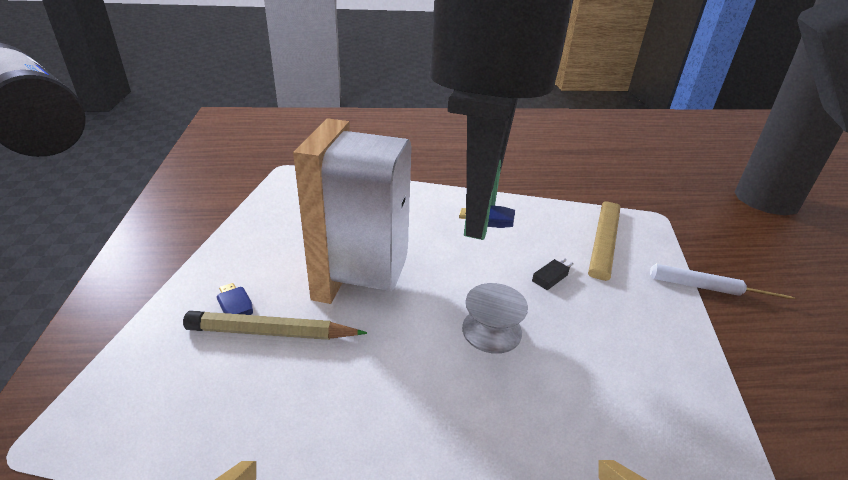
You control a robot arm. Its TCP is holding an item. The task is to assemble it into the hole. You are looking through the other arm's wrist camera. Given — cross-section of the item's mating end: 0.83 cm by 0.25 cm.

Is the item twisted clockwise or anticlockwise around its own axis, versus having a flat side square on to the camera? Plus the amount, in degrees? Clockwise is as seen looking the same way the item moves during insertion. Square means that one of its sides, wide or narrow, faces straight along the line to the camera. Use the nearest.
Hard to tell from this view: somewhere between 19 degrees anticlockwise and 47 degrees anticlockwise. I'd look again from closer, or from another side.
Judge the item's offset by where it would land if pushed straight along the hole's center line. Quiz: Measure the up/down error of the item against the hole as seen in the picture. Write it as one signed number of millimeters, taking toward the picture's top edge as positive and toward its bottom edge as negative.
-1.1 mm
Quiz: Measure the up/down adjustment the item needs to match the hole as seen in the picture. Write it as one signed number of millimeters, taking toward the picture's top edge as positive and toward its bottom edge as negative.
+1.1 mm
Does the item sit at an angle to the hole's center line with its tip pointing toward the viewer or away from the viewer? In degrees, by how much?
3 degrees away
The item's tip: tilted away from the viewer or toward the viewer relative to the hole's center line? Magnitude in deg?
3 degrees away
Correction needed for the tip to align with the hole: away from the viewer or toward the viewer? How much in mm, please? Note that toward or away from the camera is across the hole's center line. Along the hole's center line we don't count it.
Hard to tell from this view: probably between 7.0 mm toward and 5.0 mm away. I'd look again from closer, or from another side.
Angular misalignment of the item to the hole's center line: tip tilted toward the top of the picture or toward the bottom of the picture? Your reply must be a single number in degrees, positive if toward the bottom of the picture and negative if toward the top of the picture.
3
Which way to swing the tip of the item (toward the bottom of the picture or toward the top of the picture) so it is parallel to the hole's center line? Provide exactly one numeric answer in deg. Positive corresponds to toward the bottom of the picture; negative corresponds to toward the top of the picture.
-3
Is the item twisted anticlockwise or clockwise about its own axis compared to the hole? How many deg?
Hard to tell from this view: probably between 20 degrees clockwise and 9 degrees anticlockwise. I'd look again from closer, or from another side.
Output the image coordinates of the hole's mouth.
(403, 202)
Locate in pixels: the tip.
(460, 213)
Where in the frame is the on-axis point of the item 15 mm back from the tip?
(490, 215)
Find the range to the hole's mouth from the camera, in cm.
25.6 cm
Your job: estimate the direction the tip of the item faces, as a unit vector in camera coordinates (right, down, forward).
[-0.97, -0.11, 0.20]
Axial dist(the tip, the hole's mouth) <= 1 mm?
No
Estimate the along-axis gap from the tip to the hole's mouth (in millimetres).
29.9
